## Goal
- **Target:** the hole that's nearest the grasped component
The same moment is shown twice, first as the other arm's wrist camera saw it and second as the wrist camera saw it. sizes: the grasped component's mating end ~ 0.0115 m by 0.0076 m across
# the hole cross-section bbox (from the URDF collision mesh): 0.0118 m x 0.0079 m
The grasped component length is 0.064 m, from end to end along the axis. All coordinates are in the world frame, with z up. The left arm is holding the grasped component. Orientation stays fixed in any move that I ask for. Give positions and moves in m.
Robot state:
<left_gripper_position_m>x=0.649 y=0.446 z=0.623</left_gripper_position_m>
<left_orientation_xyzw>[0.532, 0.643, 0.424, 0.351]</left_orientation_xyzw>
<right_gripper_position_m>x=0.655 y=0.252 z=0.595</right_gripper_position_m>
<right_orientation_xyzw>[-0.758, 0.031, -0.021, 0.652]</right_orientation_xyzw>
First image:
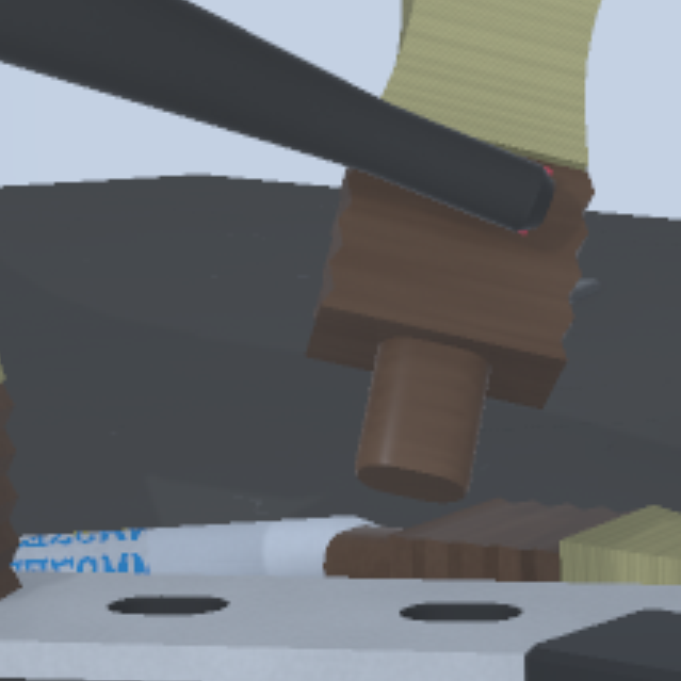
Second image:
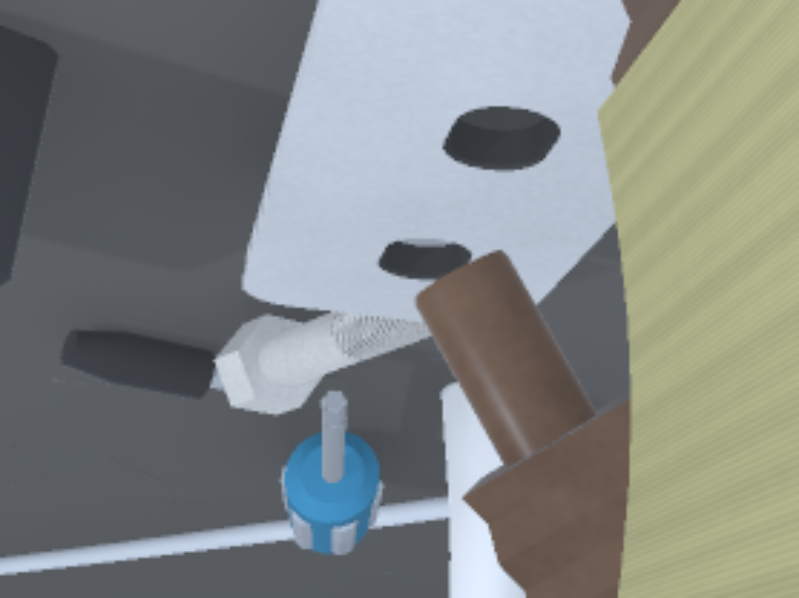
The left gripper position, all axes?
x=0.649 y=0.446 z=0.623

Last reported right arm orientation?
[-0.758, 0.031, -0.021, 0.652]
